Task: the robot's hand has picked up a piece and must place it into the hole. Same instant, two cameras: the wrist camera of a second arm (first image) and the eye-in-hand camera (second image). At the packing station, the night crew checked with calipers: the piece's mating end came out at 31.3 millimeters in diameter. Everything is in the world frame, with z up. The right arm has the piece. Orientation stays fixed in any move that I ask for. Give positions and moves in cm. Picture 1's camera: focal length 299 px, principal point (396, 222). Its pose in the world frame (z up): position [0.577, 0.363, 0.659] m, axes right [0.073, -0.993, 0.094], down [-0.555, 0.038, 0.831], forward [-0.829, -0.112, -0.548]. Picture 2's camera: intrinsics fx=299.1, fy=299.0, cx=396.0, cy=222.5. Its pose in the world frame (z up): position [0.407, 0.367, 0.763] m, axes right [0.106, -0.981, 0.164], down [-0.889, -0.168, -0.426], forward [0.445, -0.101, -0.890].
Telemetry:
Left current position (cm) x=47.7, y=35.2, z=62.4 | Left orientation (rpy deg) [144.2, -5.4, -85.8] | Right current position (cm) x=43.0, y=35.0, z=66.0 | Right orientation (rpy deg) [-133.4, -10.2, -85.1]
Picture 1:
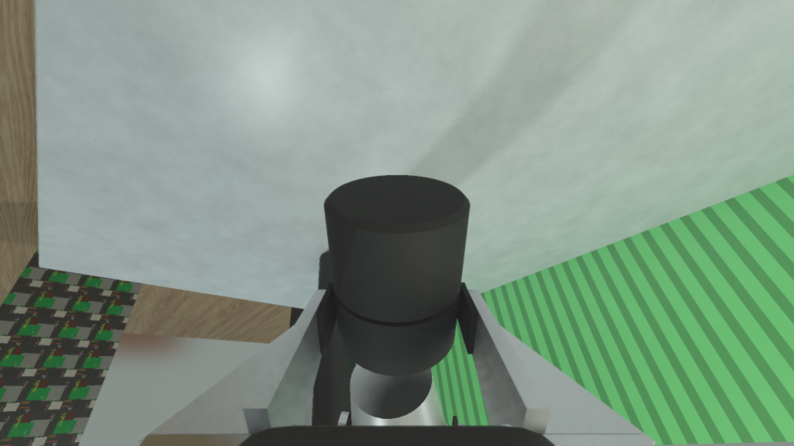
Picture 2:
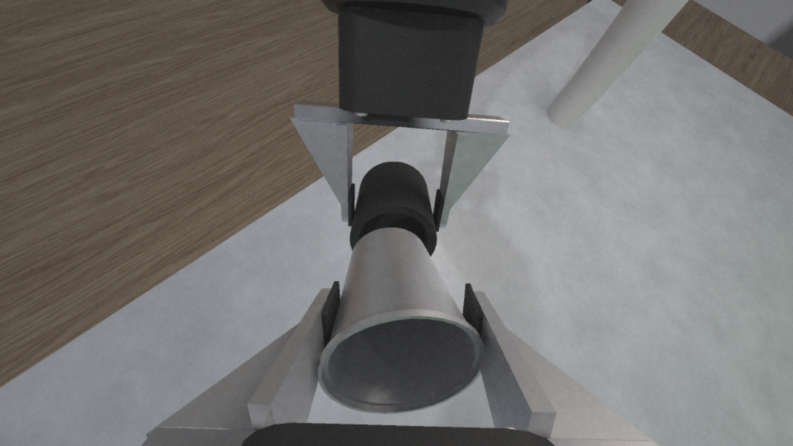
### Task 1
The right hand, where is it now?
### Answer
x=43.0, y=35.0, z=66.0
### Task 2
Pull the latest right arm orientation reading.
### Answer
[-133.4, -10.2, -85.1]
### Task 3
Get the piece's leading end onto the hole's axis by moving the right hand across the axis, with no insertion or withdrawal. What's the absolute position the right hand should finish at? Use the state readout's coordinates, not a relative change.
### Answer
x=42.7, y=34.7, z=65.5
